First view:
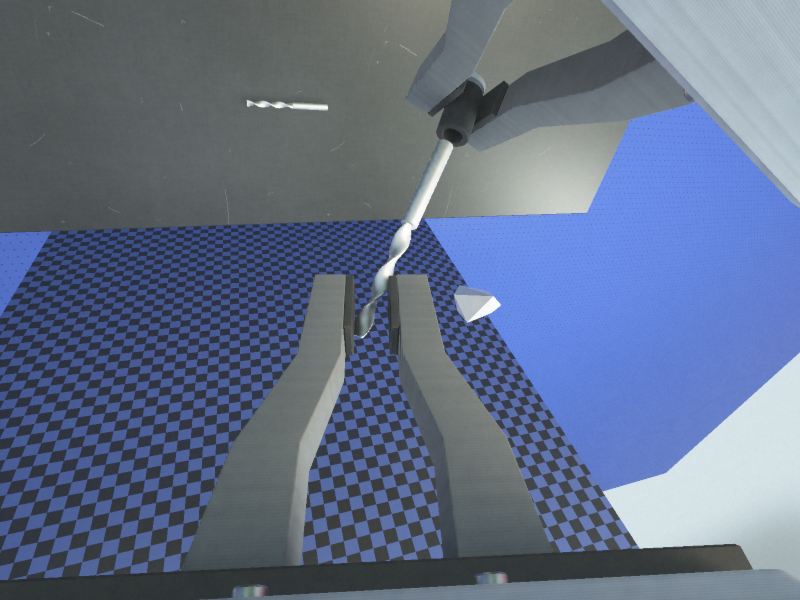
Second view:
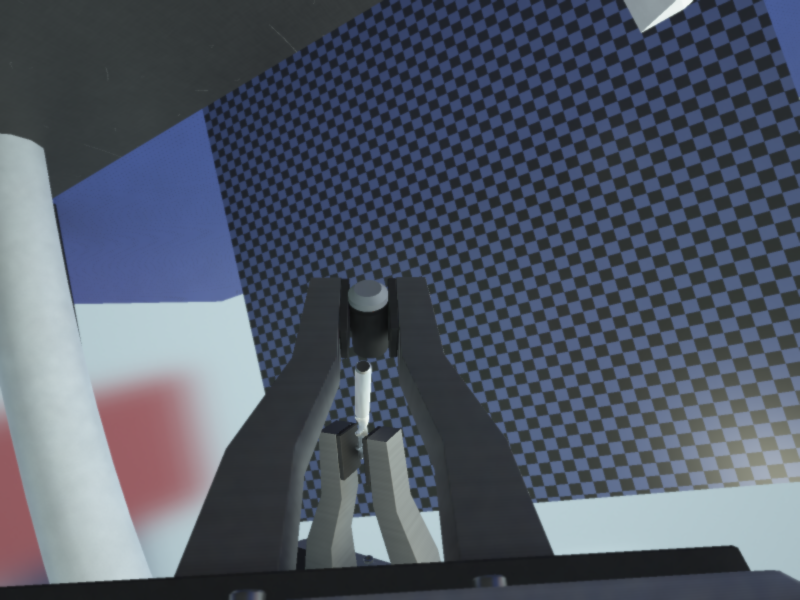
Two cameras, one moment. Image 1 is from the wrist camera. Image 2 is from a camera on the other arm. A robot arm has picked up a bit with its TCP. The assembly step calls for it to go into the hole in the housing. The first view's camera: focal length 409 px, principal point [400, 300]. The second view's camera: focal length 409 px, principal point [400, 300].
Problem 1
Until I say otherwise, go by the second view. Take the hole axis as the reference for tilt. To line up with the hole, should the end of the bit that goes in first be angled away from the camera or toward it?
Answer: away
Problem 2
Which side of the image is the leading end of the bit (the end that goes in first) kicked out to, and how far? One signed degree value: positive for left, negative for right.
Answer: -3°
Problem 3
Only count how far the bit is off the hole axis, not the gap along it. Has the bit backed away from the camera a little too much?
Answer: No
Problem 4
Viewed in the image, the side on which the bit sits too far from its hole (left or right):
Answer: Left
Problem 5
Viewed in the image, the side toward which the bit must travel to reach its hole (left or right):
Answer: Right
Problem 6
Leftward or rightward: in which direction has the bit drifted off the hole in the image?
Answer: Leftward
